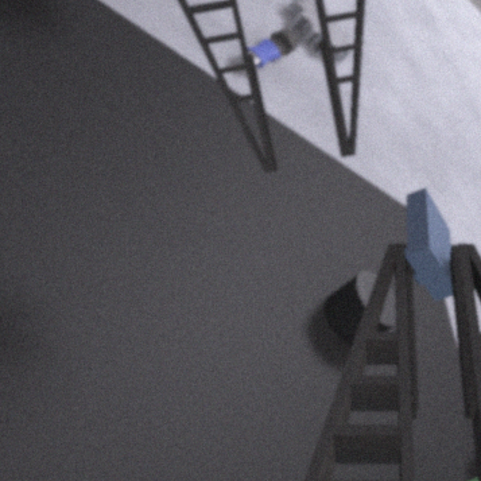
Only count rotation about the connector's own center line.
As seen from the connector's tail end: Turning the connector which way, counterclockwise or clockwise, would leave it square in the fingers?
clockwise
